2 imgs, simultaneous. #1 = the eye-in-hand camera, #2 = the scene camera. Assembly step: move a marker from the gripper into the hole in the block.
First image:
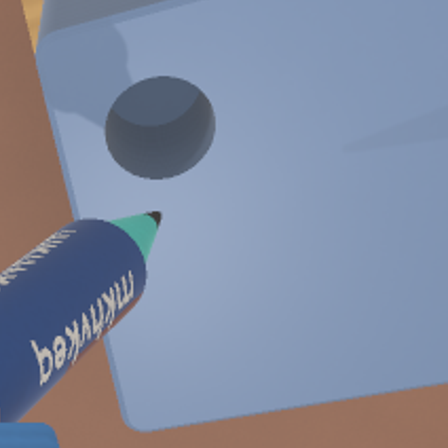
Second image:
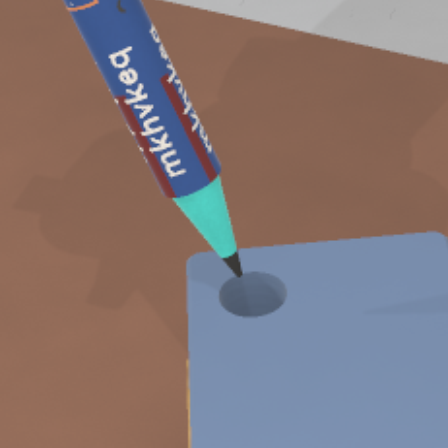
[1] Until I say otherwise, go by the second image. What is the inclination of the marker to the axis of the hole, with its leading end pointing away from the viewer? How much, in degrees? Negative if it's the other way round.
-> -10

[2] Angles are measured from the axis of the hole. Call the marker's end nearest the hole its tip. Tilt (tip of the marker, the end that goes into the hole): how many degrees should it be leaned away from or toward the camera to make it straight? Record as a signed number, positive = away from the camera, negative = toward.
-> 10°

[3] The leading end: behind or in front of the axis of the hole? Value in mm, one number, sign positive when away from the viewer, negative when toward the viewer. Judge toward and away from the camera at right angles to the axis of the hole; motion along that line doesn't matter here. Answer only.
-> -7.4

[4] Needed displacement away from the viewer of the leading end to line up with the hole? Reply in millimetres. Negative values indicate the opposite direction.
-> 7.4

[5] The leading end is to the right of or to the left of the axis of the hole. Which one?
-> left

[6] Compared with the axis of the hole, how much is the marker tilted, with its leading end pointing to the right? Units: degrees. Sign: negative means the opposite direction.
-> 18
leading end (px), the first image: (157, 215)
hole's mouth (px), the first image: (159, 128)
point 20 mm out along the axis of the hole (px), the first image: (167, 181)
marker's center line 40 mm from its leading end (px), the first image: (37, 319)
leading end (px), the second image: (239, 275)
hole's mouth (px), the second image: (252, 294)
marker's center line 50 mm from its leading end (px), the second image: (131, 58)
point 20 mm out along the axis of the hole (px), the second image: (246, 218)
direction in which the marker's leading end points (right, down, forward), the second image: [0.42, 0.79, 0.44]
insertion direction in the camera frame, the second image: [0.11, 0.77, 0.63]
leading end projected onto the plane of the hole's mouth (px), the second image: (244, 318)
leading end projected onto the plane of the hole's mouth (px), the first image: (153, 183)
